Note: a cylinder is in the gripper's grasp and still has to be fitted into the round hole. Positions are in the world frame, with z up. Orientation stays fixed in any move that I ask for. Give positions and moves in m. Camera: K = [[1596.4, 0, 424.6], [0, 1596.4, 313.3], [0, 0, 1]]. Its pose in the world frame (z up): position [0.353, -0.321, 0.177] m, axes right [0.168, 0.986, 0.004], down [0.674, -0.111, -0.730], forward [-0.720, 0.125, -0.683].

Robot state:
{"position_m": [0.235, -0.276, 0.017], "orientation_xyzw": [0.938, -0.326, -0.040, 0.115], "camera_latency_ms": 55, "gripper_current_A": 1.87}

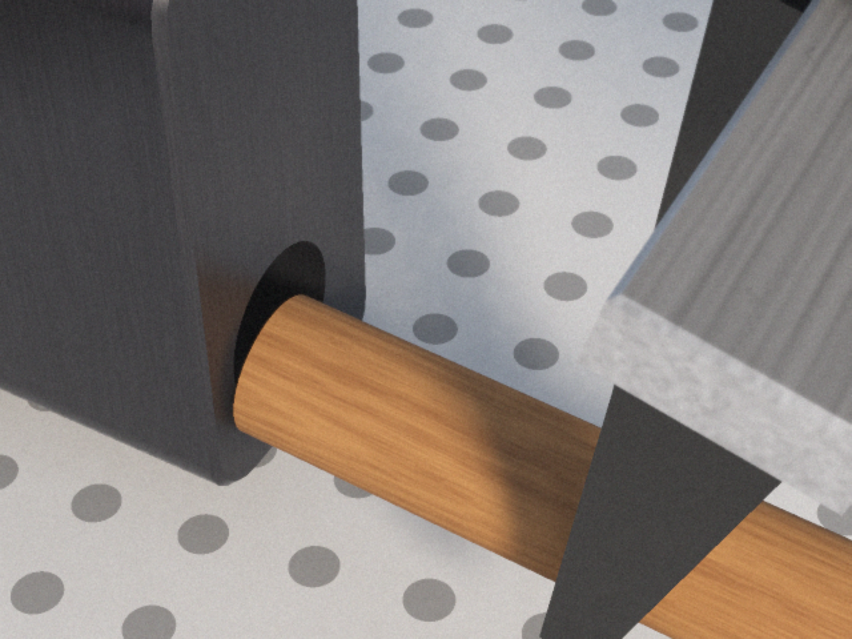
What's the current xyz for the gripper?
[0.235, -0.276, 0.017]

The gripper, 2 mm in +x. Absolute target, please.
[0.237, -0.276, 0.017]

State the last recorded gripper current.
1.87 A
